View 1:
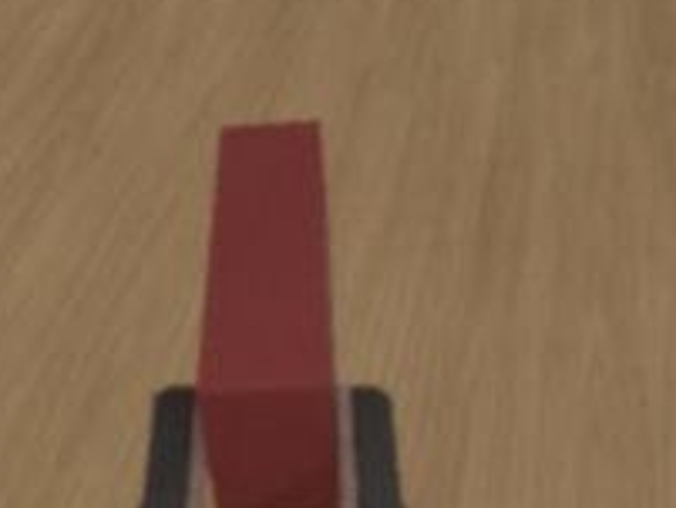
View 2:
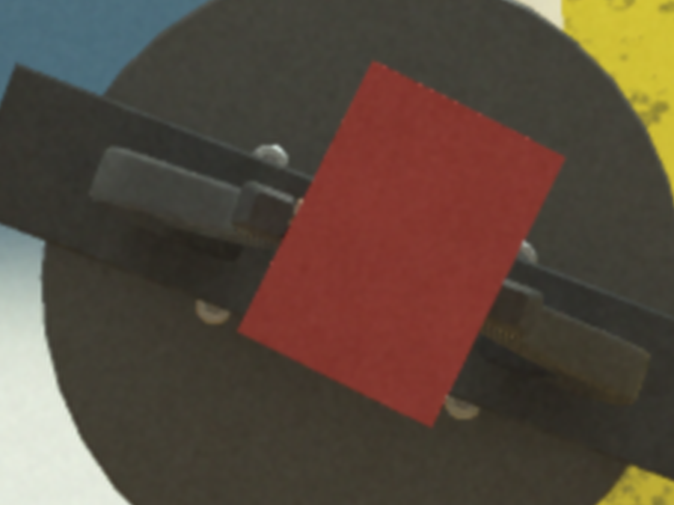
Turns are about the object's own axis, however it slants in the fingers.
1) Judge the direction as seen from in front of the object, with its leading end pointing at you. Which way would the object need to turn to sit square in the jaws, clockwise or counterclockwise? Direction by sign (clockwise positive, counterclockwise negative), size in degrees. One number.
-5

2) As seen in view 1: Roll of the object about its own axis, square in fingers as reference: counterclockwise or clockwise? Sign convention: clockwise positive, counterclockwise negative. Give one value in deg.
-5

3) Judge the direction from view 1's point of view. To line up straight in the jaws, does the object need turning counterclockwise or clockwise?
Clockwise

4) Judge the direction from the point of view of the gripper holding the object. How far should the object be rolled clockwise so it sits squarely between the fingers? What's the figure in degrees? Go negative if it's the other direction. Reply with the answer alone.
+5
